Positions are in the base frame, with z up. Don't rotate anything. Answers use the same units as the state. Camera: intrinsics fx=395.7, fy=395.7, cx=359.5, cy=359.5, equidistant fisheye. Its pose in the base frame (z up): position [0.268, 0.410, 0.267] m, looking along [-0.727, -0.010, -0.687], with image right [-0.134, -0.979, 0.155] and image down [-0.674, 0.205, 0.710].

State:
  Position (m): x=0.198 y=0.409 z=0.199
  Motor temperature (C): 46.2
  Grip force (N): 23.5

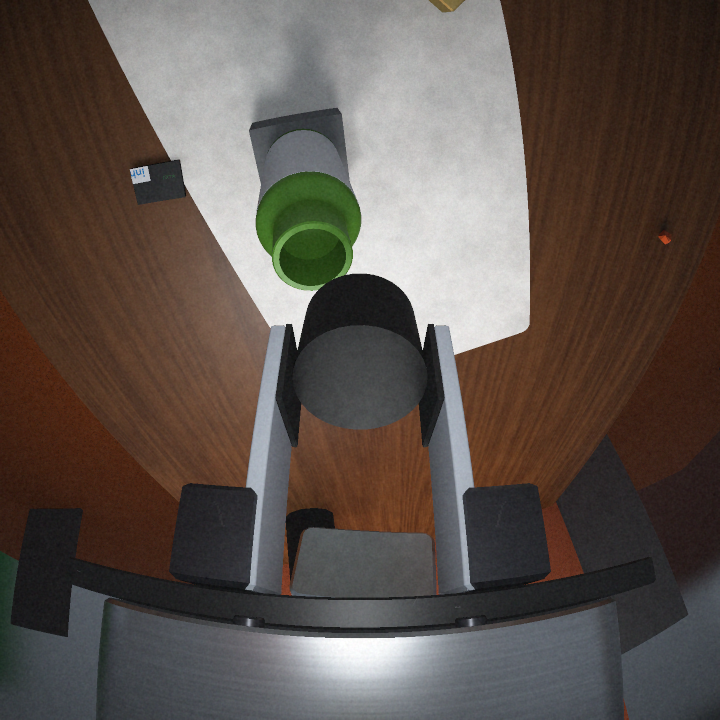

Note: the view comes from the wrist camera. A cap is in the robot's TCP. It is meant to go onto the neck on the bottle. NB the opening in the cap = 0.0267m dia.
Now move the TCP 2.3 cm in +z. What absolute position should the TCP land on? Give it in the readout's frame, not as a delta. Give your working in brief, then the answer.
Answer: Now at x=0.198 y=0.409 z=0.199
Move by x=0.000 y=0.000 z=0.023
x: 0.198 + 0.000 = 0.198
y: 0.409 + 0.000 = 0.409
z: 0.199 + 0.023 = 0.222
So: x=0.198 y=0.409 z=0.222
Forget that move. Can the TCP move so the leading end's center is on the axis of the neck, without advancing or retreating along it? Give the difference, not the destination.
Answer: x=0.009 y=0.010 z=0.000
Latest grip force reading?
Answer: 23.5 N
